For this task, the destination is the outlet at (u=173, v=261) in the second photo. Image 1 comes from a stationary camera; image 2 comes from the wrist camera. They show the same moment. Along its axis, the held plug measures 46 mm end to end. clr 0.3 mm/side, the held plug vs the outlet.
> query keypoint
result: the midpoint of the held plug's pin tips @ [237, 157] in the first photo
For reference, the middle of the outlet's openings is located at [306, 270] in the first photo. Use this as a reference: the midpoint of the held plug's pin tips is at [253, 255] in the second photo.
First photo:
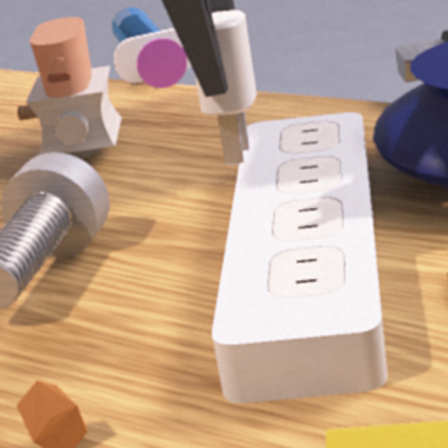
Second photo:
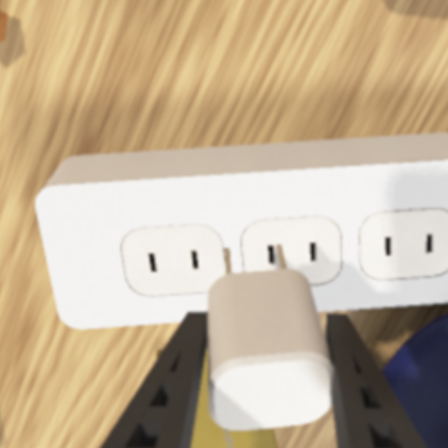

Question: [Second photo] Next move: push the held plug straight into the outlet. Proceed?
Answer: No. Tilt the held plug's rear end 5° left, pivoting on its leading end. Turn it 4° counterclockwise, as seen from its rear end. Shift the held plug 21 mm left and 25 mm away from the camera. Then slide it straight in.
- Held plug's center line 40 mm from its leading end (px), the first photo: [219, 38]
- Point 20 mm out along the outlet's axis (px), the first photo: [298, 215]
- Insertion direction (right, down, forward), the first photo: [0.12, 0.90, 0.42]
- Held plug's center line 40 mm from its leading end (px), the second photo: [269, 370]
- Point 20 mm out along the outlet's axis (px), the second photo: [163, 302]
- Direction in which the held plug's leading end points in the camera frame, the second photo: [-0.15, -0.32, 0.93]
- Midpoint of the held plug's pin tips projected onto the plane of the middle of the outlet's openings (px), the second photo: [255, 198]
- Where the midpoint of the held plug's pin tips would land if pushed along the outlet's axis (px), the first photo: [250, 237]
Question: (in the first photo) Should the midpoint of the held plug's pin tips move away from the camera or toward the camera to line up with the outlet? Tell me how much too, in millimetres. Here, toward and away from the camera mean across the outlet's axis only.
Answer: Toward, 28 mm
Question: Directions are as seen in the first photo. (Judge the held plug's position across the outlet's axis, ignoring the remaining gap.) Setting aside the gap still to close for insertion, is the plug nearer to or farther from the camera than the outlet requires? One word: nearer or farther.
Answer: farther
